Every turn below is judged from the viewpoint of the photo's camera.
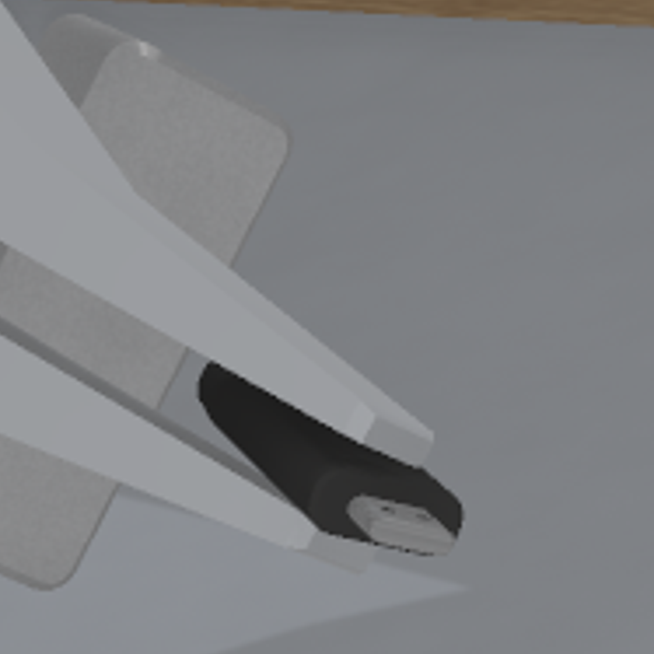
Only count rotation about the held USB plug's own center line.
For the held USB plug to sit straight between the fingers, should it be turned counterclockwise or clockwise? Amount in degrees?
Clockwise, 12°
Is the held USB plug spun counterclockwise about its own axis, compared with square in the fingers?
Yes
